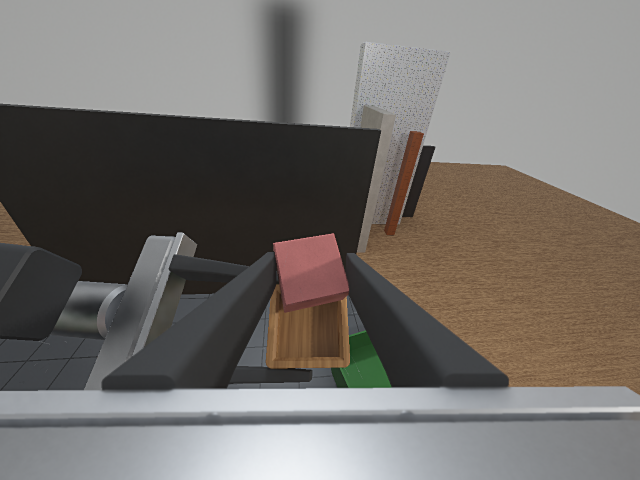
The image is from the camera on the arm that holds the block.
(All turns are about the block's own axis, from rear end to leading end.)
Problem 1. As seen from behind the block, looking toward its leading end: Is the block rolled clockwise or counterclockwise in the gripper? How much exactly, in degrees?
Counterclockwise, 14 degrees
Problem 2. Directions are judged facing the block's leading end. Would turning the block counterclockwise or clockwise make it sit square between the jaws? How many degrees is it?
Counterclockwise, 14 degrees
